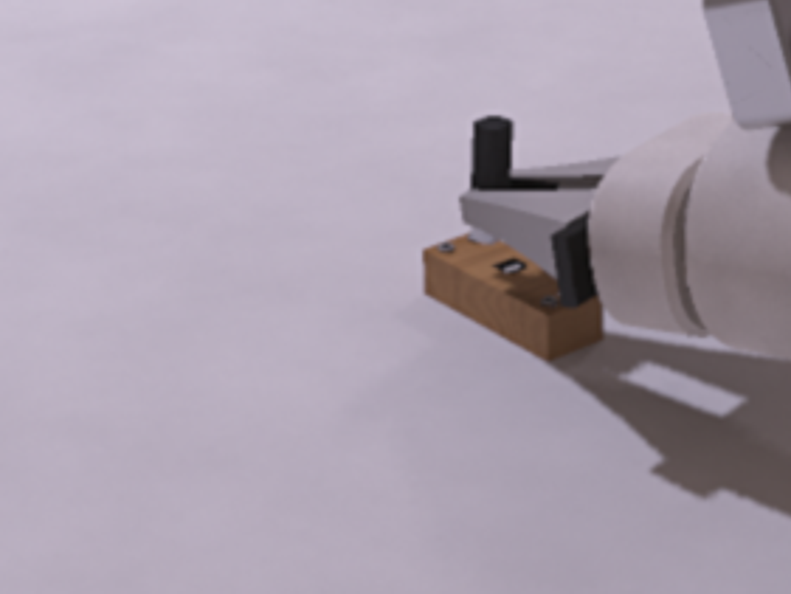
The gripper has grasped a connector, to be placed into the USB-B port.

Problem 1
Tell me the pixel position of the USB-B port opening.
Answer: (511, 266)
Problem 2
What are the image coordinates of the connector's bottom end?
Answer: (488, 239)
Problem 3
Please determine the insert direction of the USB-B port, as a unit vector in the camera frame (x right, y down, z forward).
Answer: [0.06, 0.89, 0.45]
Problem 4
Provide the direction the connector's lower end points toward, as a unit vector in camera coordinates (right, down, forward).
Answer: [0.01, 0.91, 0.42]
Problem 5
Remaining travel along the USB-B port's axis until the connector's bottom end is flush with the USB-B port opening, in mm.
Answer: 10.1 mm
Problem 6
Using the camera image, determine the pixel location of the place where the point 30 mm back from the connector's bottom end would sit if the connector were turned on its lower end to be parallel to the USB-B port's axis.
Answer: (487, 152)
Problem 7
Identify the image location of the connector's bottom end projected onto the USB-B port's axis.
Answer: (511, 237)
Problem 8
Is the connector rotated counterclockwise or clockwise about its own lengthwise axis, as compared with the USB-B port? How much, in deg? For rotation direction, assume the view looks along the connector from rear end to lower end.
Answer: Can't tell exactly from this view: somewhere between 1.0 deg clockwise and 51.0 deg counterclockwise. I'd look again from closer, or from another side.
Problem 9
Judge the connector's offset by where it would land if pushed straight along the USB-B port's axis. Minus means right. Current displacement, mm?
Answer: 7.4 mm
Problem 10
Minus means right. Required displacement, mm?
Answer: -7.4 mm
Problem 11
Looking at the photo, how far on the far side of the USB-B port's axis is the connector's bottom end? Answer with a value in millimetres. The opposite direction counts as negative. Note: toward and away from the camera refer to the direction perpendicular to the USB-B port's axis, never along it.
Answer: -1.1
